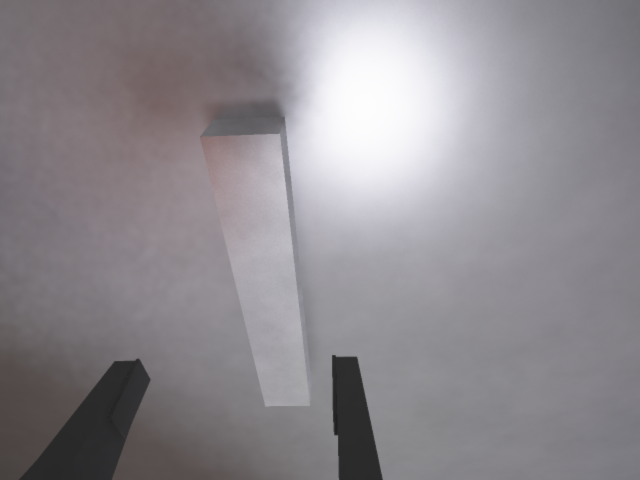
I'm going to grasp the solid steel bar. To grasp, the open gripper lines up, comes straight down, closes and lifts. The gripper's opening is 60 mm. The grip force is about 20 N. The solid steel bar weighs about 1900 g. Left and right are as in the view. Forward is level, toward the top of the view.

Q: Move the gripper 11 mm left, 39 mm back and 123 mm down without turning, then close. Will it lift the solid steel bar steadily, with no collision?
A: No
